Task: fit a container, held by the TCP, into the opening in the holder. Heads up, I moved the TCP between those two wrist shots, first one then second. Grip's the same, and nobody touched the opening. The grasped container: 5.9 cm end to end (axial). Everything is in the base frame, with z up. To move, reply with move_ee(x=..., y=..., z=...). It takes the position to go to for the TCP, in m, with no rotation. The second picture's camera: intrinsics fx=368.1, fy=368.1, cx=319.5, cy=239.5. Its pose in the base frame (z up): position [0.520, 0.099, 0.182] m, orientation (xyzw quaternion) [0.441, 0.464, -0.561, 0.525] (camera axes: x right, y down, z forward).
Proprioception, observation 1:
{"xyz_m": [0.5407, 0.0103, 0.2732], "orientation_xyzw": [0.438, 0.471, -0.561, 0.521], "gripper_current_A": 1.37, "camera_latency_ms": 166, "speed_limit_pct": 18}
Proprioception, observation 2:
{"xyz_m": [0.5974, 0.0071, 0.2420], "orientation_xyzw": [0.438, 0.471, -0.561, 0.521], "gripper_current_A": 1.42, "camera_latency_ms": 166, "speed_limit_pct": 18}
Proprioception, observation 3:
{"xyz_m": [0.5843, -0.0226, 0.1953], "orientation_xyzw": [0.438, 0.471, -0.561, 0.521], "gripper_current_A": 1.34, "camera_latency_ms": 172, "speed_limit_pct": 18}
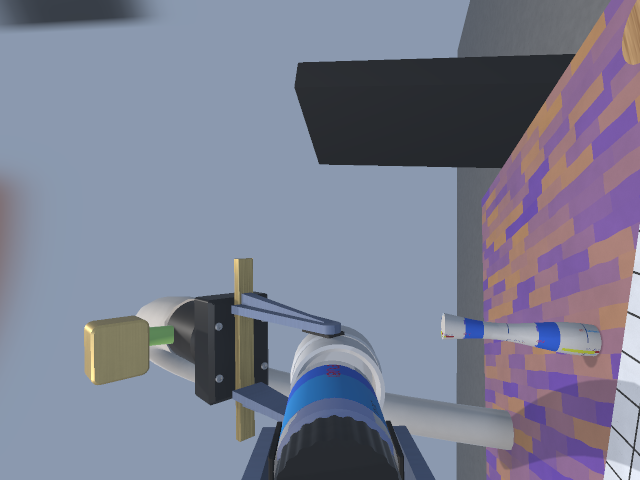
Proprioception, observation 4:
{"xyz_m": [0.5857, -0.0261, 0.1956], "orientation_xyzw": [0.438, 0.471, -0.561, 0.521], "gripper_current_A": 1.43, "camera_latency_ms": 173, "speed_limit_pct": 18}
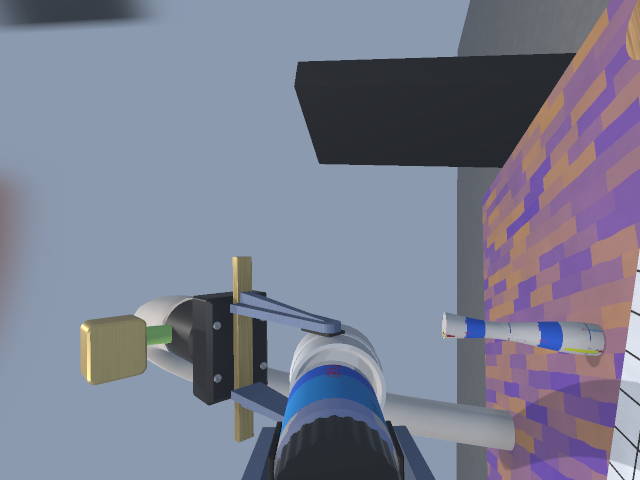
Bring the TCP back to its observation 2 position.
move_ee(x=0.5974, y=0.0071, z=0.2420)
